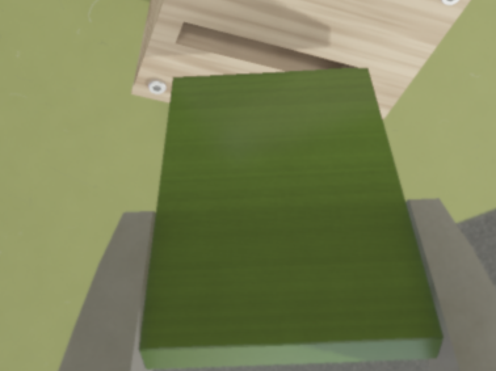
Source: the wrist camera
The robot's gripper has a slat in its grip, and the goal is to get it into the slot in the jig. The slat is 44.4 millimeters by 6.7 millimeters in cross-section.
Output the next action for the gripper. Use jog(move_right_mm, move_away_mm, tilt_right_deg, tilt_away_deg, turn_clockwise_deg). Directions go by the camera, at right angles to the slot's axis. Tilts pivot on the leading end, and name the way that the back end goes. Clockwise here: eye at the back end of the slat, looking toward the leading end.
jog(-0.1, -0.1, 0, 0, 23)
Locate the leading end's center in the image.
[270, 81]
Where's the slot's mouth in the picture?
[268, 55]
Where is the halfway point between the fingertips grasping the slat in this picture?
[280, 224]
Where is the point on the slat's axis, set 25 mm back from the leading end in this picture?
[277, 177]
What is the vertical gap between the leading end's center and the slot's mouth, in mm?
8.6
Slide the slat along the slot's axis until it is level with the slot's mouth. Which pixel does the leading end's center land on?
[268, 55]
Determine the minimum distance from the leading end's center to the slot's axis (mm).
0.1
